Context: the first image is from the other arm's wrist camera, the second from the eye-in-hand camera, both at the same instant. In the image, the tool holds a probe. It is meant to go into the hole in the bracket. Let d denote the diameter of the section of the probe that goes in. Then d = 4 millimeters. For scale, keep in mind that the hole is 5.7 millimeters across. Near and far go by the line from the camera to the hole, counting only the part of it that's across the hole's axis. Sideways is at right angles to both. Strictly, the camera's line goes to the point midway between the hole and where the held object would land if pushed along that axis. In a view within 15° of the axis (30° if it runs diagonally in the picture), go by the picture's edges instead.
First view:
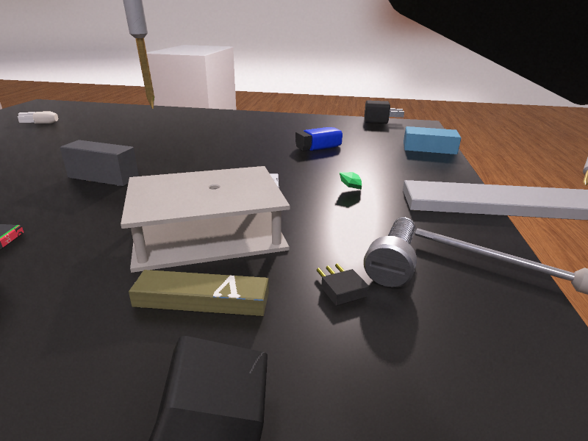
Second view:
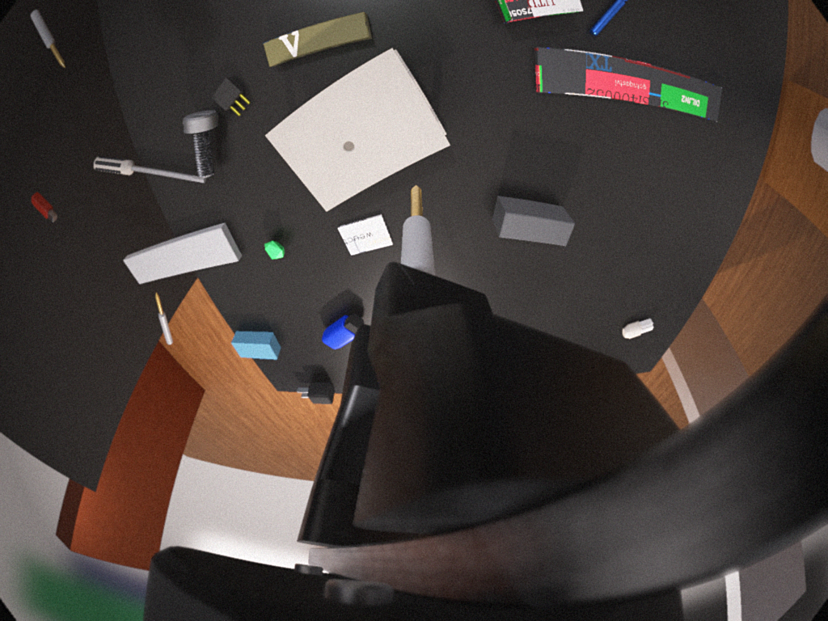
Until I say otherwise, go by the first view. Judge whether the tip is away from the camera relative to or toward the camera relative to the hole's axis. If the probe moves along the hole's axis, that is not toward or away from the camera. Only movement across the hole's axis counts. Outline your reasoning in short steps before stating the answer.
The first view: tip at [152, 108], hole at [214, 186]
The second view: tip at [416, 185], hole at [348, 146]
Let g be the gap along the axis, d the offset away from the first view's camera, and s the offset to the right in the first view
s ≈ -27.2 mm
In the first view it looks 43.3 mm out along the axis: 0.92 g + 0.39 d + 0.03 s = 43.3
In the second view it looks 31.7 mm across the axis (right is positive): 0.92 d - 0.38 s = 31.7
Solving: g = 38.1 mm, d = 23.2 mm
Answer: away

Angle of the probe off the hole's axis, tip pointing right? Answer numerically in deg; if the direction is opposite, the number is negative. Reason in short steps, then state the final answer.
Tip at [152, 108]
30 mm back along its center line: [141, 47]
If it were straight, that would be at [143, 47]
The difference has a component of 2.2 px left
At about 2.13 px/mm, that's 2.2 / 2.13 = 1.0 mm
Its tail end leans asin(1.0 / 30) = 2° that way, so its tip points right
Answer: +2
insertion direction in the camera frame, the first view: [-0.02, 0.88, 0.47]
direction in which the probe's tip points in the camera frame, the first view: [0.01, 0.86, 0.50]
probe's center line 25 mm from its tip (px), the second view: [416, 211]
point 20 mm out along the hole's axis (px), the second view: [340, 158]
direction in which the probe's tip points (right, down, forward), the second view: [0.00, -0.69, 0.72]
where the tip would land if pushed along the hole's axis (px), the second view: [417, 157]
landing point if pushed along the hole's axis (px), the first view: [162, 175]

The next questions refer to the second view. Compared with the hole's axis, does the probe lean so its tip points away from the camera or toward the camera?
away
